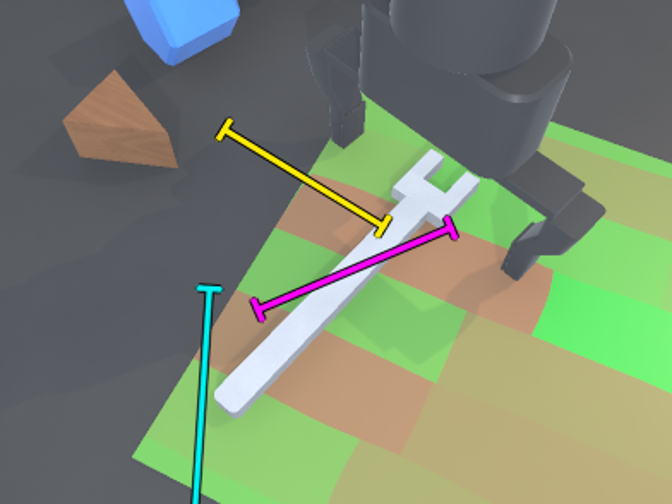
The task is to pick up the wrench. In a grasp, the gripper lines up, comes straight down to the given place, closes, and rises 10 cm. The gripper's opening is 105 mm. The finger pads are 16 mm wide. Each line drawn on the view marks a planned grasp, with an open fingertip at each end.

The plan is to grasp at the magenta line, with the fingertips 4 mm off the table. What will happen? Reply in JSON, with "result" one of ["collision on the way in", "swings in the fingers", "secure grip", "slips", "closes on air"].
{"result": "collision on the way in"}
